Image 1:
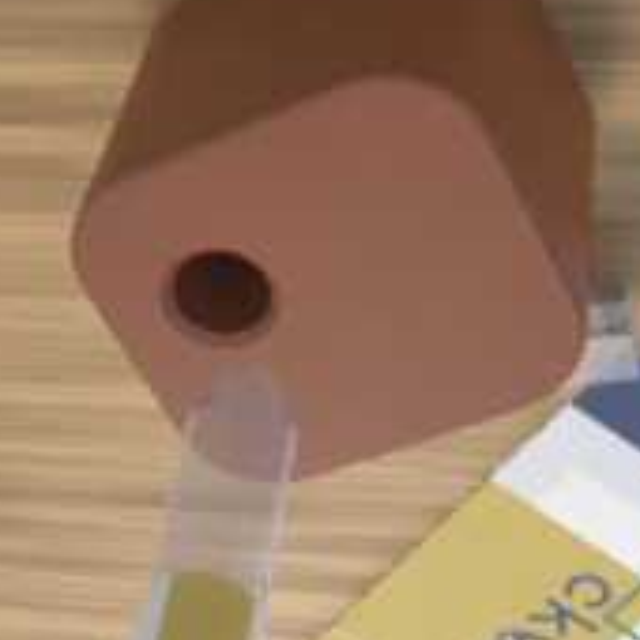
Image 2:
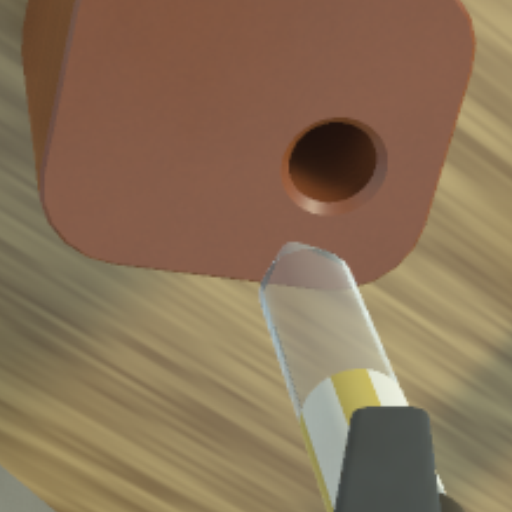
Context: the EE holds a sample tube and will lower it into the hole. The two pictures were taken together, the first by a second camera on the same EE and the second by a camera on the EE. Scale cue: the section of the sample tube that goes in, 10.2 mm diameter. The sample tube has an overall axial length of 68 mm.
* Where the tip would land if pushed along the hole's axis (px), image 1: [283, 259]
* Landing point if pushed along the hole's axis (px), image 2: [262, 169]
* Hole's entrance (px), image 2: [334, 167]
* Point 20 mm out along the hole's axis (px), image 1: [186, 411]
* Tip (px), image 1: [253, 373]
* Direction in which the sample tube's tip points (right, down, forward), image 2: [-0.21, -0.43, 0.88]
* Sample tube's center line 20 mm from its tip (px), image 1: [225, 509]
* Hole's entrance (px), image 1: [219, 298]
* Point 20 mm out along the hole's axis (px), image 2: [369, 247]
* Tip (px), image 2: [292, 251]
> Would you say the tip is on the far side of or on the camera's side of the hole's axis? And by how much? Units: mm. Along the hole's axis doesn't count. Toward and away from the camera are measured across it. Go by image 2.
3.3 mm to the camera's side
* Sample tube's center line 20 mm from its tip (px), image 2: [326, 342]
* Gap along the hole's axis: 20.3 mm
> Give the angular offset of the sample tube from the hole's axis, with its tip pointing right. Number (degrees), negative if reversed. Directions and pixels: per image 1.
-1
